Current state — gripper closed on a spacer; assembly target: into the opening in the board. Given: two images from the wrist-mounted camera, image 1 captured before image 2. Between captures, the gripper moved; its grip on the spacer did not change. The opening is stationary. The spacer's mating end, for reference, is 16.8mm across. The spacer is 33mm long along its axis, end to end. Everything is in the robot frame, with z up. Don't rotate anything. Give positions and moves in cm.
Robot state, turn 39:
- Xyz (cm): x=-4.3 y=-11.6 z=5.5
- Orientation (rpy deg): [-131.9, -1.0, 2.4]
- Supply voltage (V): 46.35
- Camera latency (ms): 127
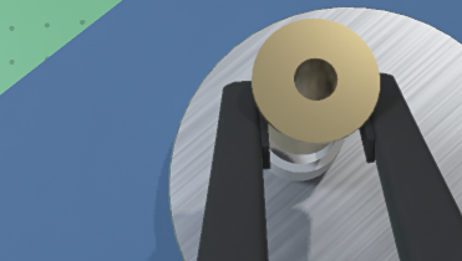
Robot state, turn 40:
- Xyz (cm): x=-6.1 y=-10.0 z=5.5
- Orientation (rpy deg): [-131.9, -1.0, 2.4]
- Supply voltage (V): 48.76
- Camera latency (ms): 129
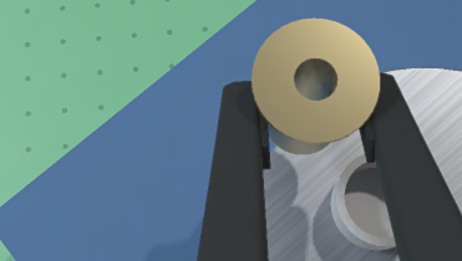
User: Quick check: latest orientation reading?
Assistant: [-131.9, -1.0, 2.4]
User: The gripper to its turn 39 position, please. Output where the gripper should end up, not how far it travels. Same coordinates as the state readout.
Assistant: x=-4.3 y=-11.6 z=5.5
